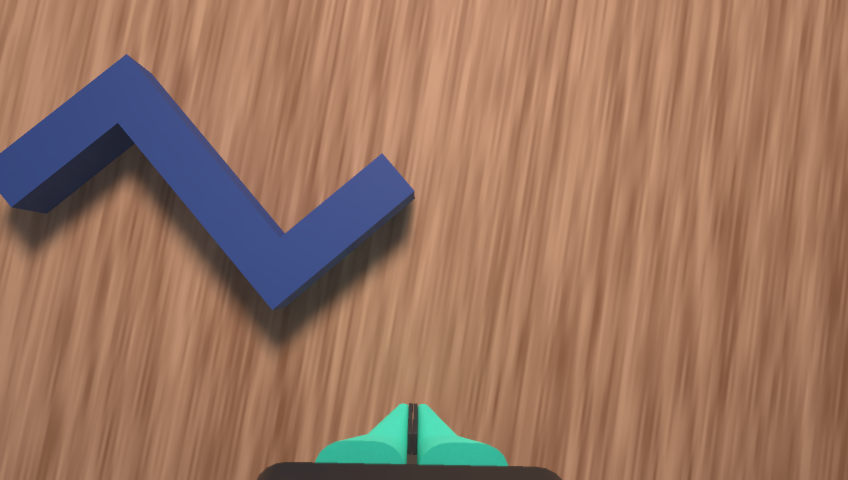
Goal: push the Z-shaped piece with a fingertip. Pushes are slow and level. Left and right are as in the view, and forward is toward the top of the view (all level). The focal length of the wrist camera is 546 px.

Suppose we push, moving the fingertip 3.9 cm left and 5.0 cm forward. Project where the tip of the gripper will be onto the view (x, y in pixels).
[286, 247]

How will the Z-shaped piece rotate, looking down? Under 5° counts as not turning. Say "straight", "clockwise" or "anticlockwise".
straight
